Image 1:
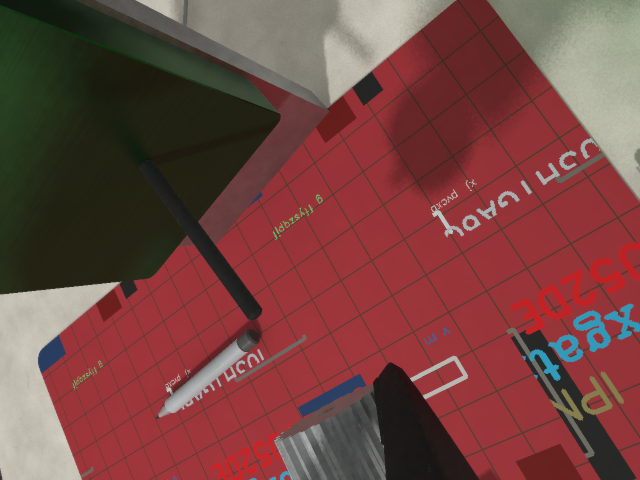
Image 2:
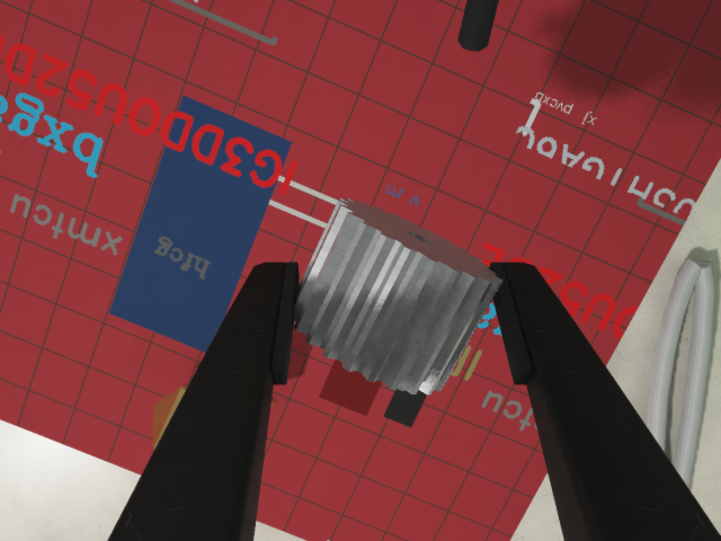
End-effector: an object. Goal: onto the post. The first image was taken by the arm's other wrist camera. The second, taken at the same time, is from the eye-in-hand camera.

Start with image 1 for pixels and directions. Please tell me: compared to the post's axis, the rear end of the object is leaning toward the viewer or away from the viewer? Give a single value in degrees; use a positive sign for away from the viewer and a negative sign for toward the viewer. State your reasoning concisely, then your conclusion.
If it were straight, the object would be seen about 87° from end-on
It's seen about 96° from end-on
Its rear end leans 96 - 87 = 9° away from the viewer, so its leading end points toward the viewer
=> 9
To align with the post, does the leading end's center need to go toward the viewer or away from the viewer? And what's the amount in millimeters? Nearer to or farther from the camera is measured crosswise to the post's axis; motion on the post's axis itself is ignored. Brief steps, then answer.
Image 1: leading end at (327, 410), post at (257, 316)
Image 2: leading end at (420, 238), post at (471, 49)
Let g be the gap along the axis, d the offset away from image 1's camera, and s the offset to the right in image 1
s ≈ 0.4 mm
In image 1 it looks 31.8 mm out along the axis: 0.96 g + 0.26 d = 31.8
In image 2 it looks -0.8 mm across the axis (right is positive): -0.63 d + 0.78 s = -0.8
Solving: g = 32.6 mm, d = 1.8 mm
=> 1.8 mm toward
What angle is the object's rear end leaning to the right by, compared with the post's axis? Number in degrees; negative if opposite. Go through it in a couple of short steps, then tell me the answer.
Leading end at (327, 410)
10 mm back along its center line: (345, 445)
If it were straight, that would be at (350, 442)
The difference has a component of 6.6 px to the left
At about 3.83 px/mm, that's 6.6 / 3.83 = 1.7 mm
Its rear end leans asin(1.7 / 10) = 10° that way, so its leading end points to the right
=> -10
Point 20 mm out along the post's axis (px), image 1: (298, 373)
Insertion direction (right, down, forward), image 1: [-0.61, -0.73, 0.30]
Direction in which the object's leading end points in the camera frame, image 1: [-0.46, -0.87, 0.19]
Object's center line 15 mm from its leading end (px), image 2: (384, 310)
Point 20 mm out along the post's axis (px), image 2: (441, 169)
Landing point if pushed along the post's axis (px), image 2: (466, 50)
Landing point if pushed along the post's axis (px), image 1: (259, 317)
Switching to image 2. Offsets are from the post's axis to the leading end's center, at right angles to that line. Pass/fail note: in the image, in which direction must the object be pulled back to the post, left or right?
Right
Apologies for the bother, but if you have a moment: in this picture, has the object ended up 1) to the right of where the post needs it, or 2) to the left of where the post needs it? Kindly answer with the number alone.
2
